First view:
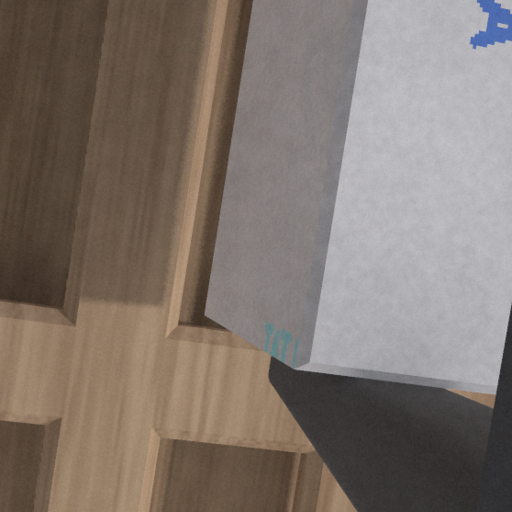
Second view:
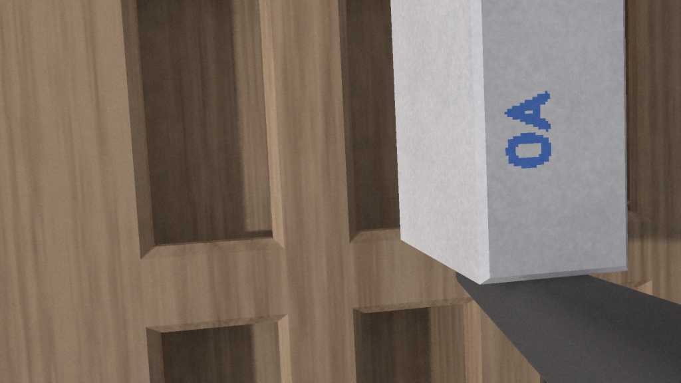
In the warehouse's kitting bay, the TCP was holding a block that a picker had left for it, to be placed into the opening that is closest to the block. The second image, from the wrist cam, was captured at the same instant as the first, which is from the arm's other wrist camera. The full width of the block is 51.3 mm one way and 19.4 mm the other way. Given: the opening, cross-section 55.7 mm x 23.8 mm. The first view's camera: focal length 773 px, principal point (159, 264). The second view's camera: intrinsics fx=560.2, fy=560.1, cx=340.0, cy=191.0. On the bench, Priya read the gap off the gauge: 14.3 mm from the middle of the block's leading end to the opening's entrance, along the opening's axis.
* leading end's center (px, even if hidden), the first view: (304, 131)
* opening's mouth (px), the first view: (285, 154)
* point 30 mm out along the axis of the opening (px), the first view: (371, 134)
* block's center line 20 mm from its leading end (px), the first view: (369, 111)
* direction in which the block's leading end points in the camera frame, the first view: [-0.16, -0.07, 0.99]
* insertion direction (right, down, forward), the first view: [-0.16, -0.07, 0.99]
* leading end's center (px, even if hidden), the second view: (445, 94)
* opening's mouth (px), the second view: (409, 94)
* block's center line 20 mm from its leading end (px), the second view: (492, 80)
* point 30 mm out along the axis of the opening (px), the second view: (464, 74)
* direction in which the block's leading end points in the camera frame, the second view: [-0.16, -0.07, 0.99]
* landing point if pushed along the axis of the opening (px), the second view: (421, 102)
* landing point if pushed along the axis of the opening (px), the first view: (271, 141)
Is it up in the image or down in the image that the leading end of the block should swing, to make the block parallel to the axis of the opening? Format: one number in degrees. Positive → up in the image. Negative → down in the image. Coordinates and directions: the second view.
0.0
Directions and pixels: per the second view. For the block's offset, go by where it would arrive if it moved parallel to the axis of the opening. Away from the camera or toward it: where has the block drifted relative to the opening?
Away from it
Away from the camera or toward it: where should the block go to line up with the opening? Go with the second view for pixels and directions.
Toward it
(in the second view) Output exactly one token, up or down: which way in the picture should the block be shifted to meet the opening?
up
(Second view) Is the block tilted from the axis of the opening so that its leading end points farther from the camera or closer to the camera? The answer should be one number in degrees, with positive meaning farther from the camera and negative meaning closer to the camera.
0.0
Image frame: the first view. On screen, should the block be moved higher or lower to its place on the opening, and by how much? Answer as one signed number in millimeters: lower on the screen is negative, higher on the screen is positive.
-2.5 mm
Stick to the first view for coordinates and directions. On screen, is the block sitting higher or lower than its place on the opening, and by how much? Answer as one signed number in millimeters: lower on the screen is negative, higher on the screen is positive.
+2.5 mm
